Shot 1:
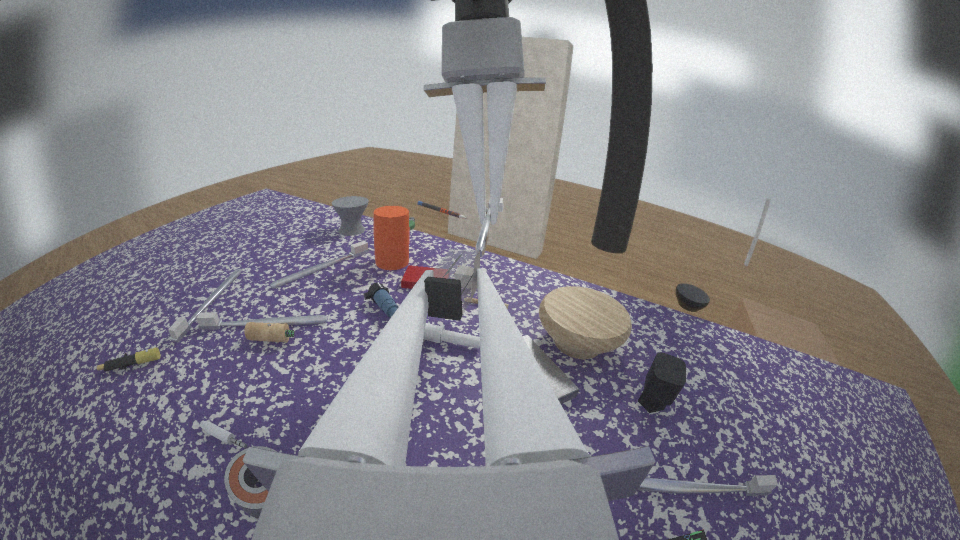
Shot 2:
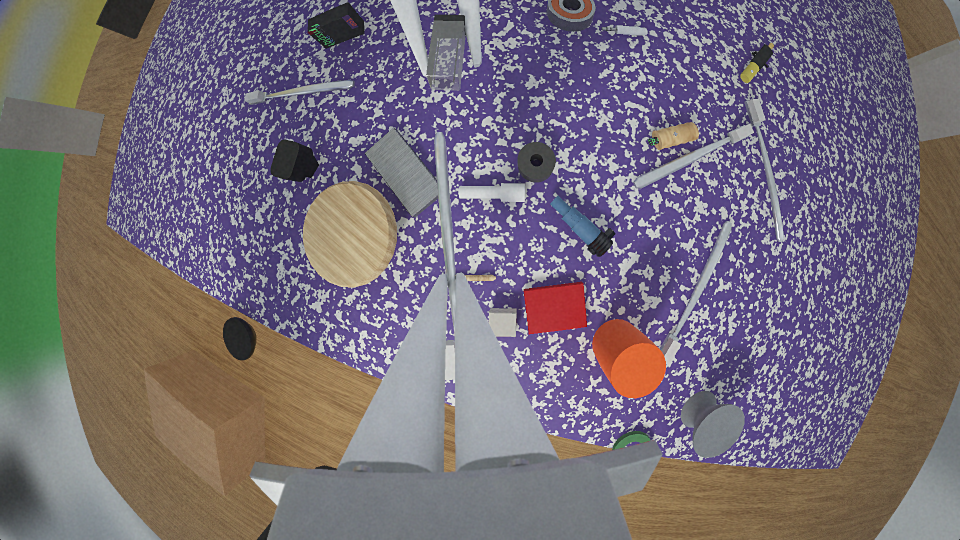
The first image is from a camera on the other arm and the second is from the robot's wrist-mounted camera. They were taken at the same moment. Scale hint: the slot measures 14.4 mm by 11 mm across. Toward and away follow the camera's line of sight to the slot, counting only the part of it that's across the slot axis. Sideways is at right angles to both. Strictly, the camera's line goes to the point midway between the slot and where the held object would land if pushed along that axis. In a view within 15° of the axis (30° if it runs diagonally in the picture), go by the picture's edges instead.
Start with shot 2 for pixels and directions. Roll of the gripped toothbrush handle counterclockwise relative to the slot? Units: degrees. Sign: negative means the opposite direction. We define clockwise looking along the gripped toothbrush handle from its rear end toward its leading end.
-2
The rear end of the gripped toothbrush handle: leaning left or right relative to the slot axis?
Right
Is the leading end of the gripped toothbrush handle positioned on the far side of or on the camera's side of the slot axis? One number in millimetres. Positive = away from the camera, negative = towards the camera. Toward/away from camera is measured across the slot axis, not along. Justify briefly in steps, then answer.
Shot 2: leading end at (439, 133), slot at (443, 83)
Shot 1: leading end at (479, 253), slot at (466, 265)
Let g be the gap along the axis, d the offset away from shot 2's camera, and s the offset to the right in shot 2
s ≈ 0.4 mm
In shot 2 it looks 27.2 mm out along the axis: 0.92 g + 0.4 d = 27.2
In shot 1 it looks 10.8 mm out along the axis: 0.5 g - 0.65 d - 0.56 s = 10.8
Solving: g = 27.7 mm, d = 4.3 mm
Answer: 4.3
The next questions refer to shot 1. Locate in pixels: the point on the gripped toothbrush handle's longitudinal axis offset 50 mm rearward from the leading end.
(485, 229)
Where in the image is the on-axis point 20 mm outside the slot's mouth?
(475, 251)
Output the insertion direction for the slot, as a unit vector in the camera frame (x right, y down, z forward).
[-0.25, 0.43, -0.87]
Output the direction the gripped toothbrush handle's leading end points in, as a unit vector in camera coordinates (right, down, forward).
[-0.10, 0.43, -0.90]
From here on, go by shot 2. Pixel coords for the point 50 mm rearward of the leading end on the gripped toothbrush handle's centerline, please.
(446, 224)
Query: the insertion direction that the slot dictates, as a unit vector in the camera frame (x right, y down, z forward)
[0.07, -0.99, -0.12]
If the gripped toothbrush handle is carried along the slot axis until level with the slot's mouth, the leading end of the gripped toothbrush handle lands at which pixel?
(444, 86)
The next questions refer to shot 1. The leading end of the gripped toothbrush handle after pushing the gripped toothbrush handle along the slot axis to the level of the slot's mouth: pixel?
(467, 272)
